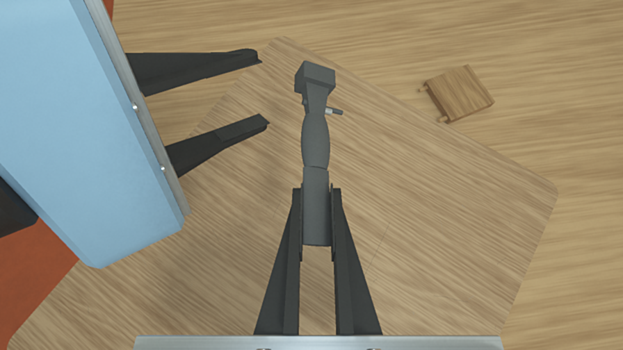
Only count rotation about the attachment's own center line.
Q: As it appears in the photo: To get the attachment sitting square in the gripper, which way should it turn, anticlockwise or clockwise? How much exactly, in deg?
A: Anticlockwise, 25°
